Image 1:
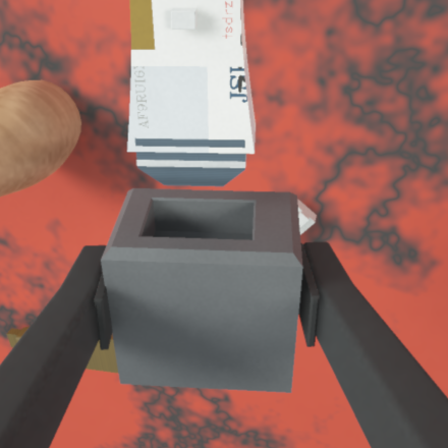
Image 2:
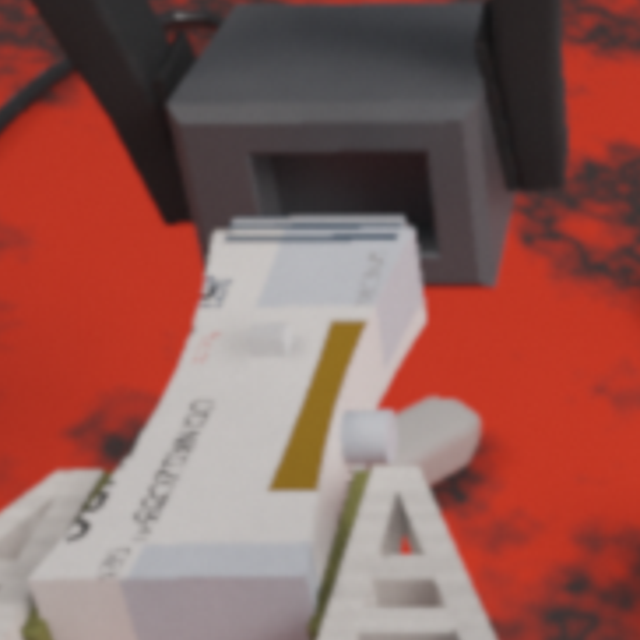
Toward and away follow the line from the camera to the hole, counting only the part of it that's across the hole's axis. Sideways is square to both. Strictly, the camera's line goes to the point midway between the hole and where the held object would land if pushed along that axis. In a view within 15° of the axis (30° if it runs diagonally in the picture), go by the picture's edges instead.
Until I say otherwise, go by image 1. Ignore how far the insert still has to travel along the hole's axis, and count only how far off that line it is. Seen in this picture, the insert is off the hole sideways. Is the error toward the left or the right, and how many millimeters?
Toward the left, 1 mm
